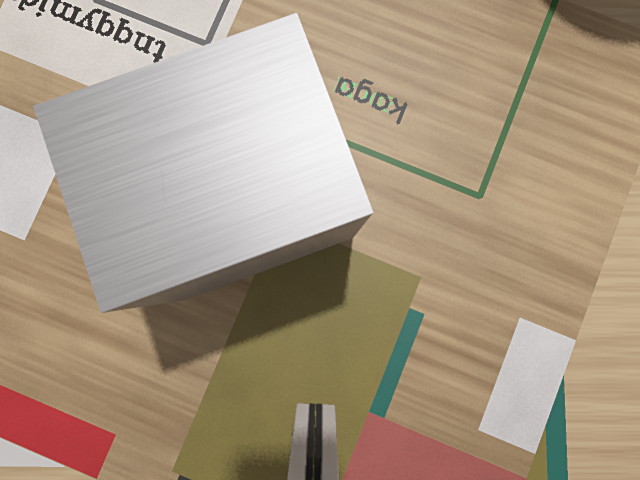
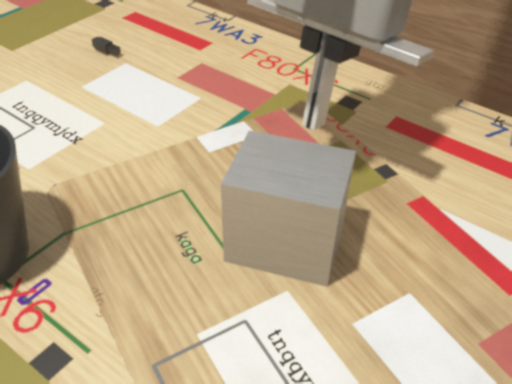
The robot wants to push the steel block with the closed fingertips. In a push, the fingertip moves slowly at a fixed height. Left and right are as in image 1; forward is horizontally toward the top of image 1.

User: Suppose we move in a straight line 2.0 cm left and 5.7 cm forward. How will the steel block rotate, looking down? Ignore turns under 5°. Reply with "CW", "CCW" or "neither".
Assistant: neither

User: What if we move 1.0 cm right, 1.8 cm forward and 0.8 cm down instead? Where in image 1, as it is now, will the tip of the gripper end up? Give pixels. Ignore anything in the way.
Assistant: (348, 357)

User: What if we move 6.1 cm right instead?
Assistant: (531, 428)

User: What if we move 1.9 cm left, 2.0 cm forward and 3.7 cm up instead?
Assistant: (223, 386)
